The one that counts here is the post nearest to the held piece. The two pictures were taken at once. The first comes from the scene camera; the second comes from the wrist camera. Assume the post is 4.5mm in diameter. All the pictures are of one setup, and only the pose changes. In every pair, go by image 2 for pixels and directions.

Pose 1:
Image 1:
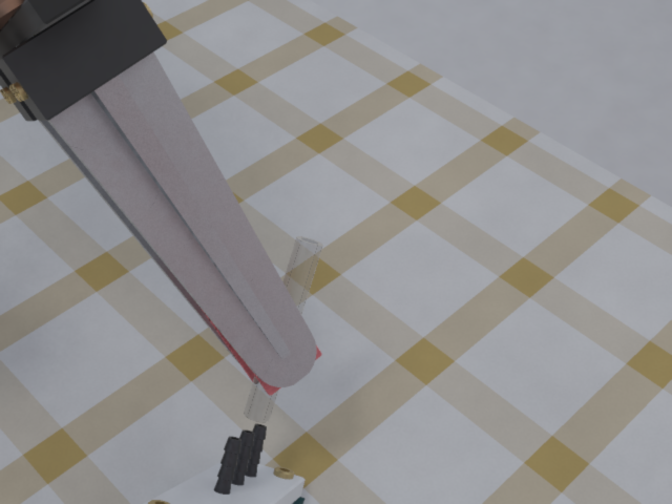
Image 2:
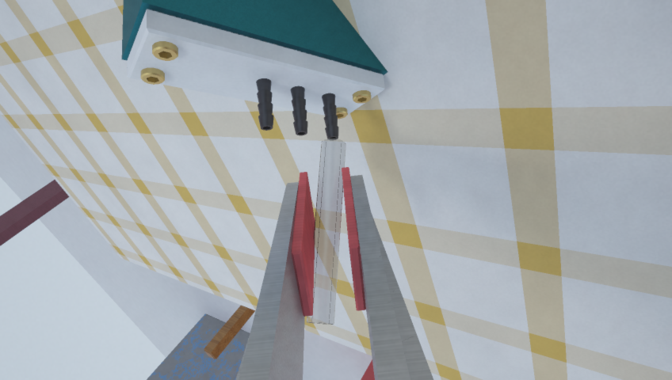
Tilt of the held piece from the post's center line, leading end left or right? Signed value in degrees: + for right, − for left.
10
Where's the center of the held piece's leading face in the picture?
(333, 142)
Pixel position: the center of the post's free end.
(332, 138)
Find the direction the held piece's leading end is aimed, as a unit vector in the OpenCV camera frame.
[0.07, -0.96, 0.25]

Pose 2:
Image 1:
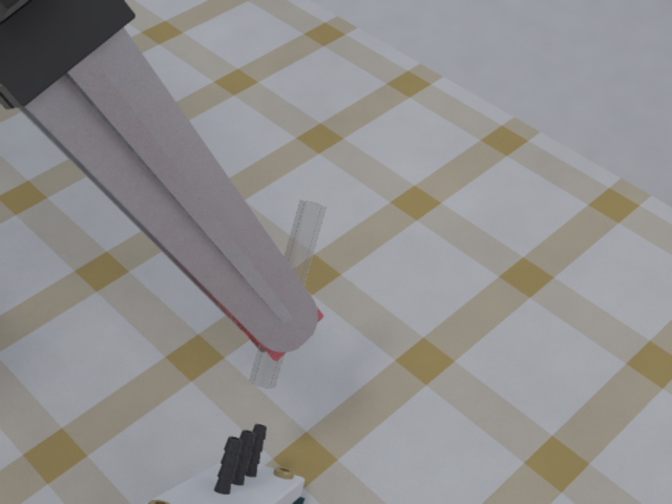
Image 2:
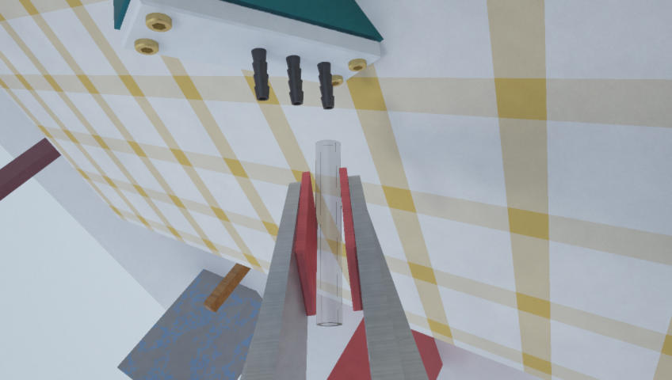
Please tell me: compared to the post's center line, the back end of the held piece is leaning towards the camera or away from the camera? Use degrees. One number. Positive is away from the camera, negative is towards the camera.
0
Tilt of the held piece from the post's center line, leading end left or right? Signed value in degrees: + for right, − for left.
5
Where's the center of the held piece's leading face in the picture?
(327, 142)
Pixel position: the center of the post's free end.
(328, 107)
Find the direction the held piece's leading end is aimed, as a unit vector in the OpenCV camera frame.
[-0.01, -0.99, 0.15]

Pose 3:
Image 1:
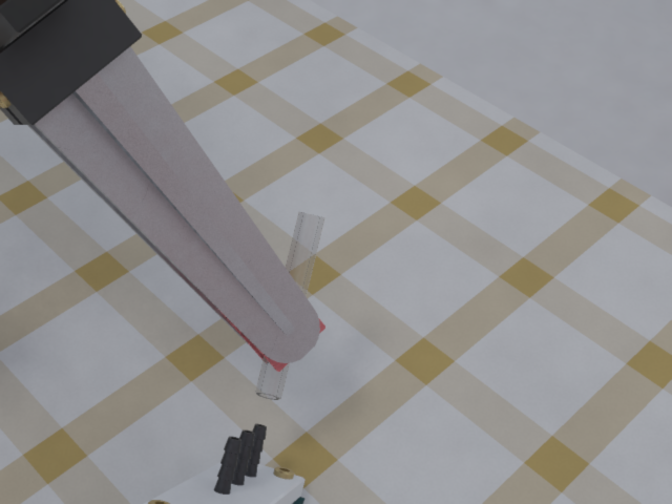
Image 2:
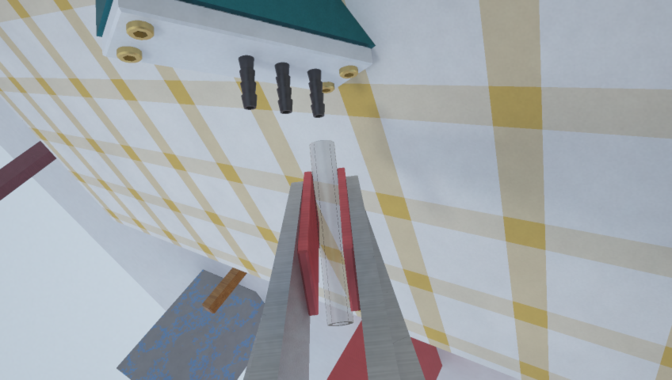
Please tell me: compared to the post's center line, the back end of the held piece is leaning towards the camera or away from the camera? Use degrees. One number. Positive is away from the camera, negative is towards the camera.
0
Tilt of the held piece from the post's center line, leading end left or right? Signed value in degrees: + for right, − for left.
0
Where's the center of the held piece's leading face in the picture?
(321, 143)
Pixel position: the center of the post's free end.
(318, 116)
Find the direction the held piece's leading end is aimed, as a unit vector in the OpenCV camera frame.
[-0.11, -0.98, 0.16]

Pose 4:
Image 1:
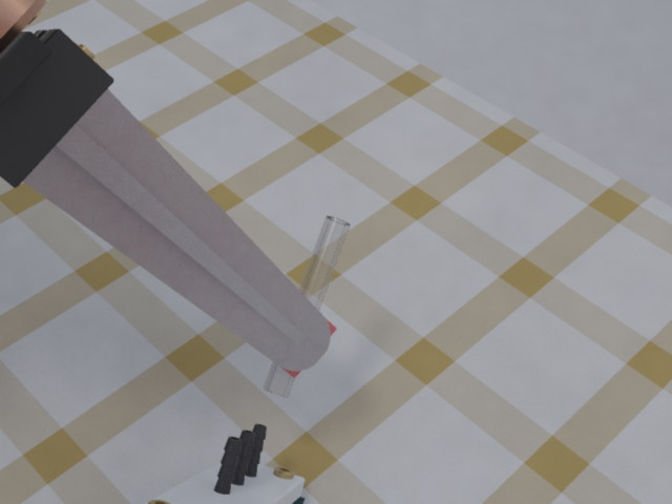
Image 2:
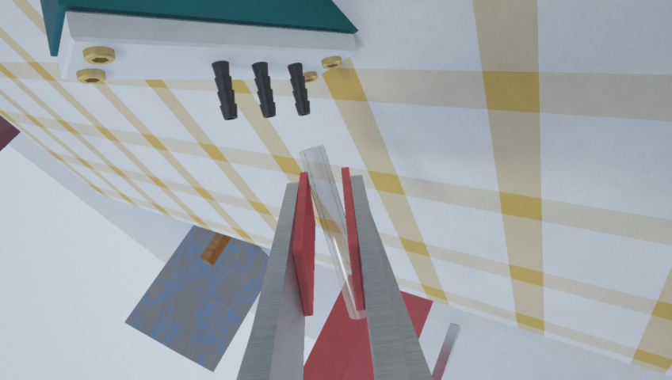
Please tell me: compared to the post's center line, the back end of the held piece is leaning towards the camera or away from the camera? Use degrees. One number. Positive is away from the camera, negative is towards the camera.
9
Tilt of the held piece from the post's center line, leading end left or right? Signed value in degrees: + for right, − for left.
-6
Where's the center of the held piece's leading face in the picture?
(311, 148)
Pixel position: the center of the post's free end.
(304, 114)
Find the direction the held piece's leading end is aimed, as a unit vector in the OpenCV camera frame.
[-0.28, -0.95, -0.15]
